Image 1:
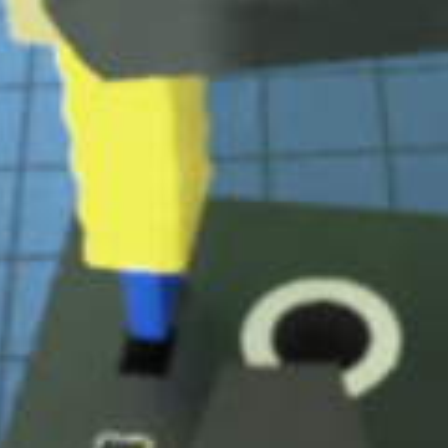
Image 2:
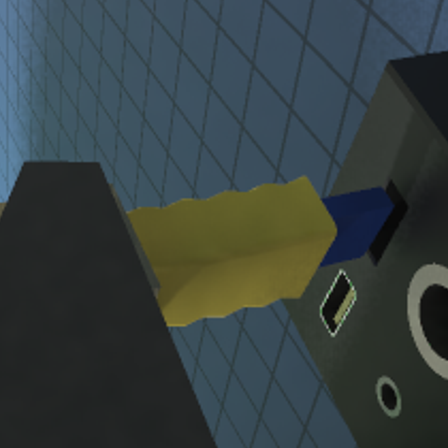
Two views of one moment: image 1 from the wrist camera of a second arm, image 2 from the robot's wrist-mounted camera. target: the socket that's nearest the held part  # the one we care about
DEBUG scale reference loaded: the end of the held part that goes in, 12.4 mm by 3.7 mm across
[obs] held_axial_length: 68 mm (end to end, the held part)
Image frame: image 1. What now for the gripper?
Swing the held part's rear end 3° towards the camera, pivoting on its tip. Shift the held part 1 mm left and 1 mm towards the camera. Then guide it straight in.
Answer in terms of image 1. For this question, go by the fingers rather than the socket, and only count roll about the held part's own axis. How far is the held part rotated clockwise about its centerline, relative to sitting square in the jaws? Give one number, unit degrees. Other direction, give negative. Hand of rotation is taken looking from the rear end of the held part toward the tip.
15
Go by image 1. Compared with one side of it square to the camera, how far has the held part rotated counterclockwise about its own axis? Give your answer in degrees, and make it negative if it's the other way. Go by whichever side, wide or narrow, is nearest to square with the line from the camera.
-16
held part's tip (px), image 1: [159, 298]
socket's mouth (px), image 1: [154, 323]
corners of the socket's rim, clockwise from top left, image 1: [143, 273], [189, 277], [166, 375], [117, 370]
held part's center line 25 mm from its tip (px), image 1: [140, 122]
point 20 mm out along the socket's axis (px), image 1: [136, 196]
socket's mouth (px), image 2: [381, 222]
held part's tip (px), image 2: [373, 222]
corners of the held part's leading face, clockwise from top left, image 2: [382, 187], [394, 206], [364, 255], [353, 237]
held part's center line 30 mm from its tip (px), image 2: [195, 261]
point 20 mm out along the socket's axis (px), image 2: [268, 252]
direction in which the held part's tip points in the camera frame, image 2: [0.93, -0.16, 0.33]
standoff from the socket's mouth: 3 mm
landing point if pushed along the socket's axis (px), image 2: [386, 218]
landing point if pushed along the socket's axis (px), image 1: [161, 313]
